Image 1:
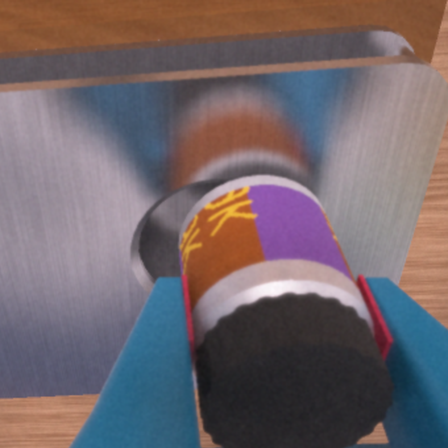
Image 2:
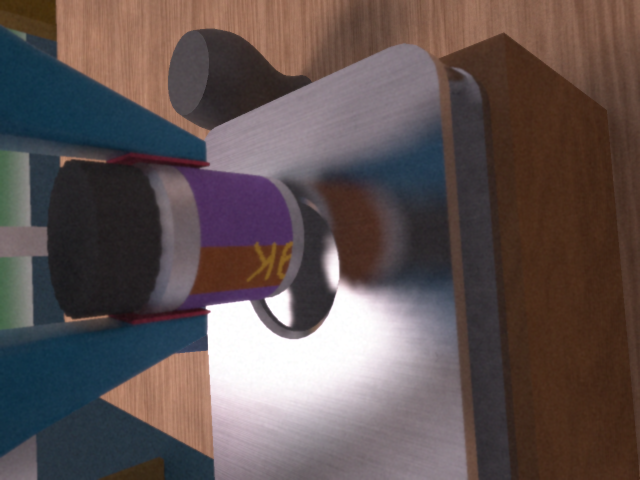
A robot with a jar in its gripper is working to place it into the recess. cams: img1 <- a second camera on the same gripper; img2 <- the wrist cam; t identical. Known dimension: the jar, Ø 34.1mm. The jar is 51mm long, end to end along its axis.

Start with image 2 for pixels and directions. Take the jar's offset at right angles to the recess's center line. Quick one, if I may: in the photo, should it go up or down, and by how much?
Down, 8.3 mm
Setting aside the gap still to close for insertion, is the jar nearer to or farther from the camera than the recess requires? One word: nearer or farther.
farther
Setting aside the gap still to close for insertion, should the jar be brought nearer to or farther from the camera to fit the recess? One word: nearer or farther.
nearer
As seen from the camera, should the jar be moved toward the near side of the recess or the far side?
near
